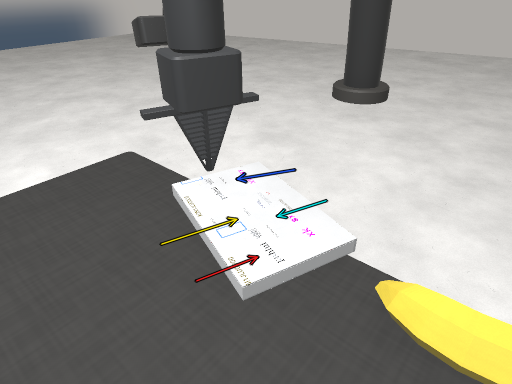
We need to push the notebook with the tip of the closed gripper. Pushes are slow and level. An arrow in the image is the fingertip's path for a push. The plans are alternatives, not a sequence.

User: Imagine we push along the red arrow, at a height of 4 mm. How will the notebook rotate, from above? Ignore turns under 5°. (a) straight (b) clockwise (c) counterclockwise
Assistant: c

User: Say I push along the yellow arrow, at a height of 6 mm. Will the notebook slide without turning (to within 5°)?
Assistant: Yes
